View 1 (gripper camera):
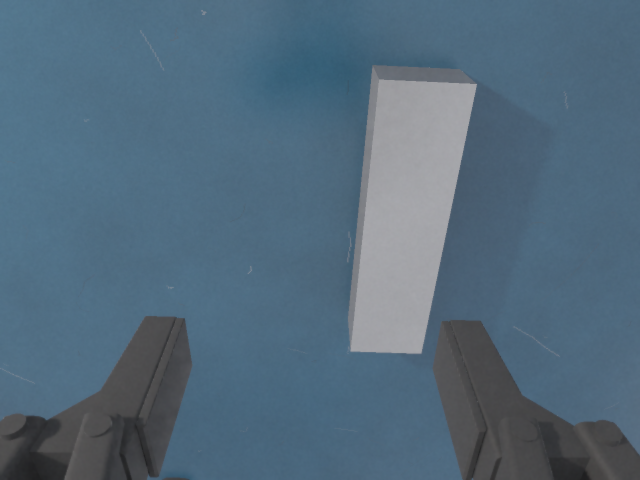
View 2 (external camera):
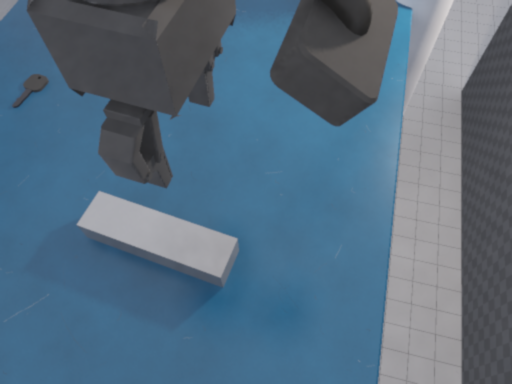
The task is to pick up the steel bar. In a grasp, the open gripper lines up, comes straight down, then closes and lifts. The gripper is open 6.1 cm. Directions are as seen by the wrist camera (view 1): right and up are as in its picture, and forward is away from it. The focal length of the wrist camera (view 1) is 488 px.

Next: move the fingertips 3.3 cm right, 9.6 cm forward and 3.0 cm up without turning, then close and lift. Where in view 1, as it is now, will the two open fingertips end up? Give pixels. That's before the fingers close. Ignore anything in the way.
[322, 228] and [460, 230]

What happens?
It's held firmly, and lifts cleanly.

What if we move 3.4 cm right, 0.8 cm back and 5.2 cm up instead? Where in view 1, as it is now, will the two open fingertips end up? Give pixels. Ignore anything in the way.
[327, 124] and [592, 129]

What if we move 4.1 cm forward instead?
[222, 315] and [406, 318]

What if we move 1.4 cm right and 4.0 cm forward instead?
[264, 316] and [449, 318]

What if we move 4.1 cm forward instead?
[222, 315] and [407, 318]

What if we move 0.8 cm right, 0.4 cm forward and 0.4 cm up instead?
[226, 324] and [465, 327]

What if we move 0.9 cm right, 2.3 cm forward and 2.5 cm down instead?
[242, 411] and [449, 414]

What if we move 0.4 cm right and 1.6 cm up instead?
[204, 278] and [451, 281]
